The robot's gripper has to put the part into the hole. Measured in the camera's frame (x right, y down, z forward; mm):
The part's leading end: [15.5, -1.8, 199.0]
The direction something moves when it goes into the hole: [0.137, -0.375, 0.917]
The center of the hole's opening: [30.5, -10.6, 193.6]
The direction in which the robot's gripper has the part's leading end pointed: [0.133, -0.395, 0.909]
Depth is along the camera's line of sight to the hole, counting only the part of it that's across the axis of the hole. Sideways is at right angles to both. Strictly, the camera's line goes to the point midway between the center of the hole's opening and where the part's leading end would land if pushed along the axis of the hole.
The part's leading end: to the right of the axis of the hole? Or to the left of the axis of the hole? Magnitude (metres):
Left, 0.0148 m
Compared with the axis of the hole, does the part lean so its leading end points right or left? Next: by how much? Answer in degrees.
Left, 0.3 deg
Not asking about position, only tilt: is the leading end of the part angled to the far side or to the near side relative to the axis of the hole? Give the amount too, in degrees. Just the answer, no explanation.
Near side, 1.2 deg
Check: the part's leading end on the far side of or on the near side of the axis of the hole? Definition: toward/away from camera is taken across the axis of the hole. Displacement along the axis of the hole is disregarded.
Far side
